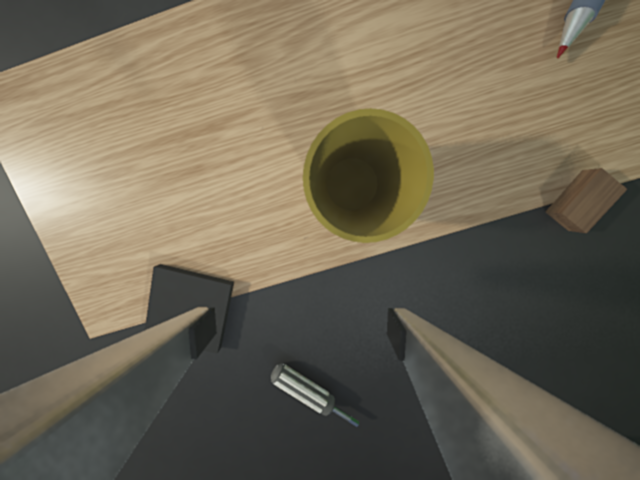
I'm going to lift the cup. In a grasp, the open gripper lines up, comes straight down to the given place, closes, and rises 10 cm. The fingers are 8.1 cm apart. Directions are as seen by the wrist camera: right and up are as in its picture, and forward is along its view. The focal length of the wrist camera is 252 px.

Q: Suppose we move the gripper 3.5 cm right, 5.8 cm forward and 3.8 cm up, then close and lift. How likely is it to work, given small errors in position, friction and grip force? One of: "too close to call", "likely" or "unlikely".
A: unlikely

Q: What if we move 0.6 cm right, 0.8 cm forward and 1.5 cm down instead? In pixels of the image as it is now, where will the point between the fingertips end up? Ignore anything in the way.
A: (313, 344)

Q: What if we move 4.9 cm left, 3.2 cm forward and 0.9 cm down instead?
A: (223, 319)
